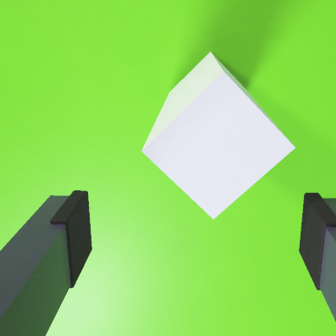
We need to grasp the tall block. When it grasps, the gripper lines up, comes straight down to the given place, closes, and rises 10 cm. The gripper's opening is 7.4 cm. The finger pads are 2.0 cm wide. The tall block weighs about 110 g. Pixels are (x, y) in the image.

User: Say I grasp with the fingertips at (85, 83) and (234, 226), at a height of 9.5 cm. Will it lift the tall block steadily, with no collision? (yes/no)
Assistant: yes
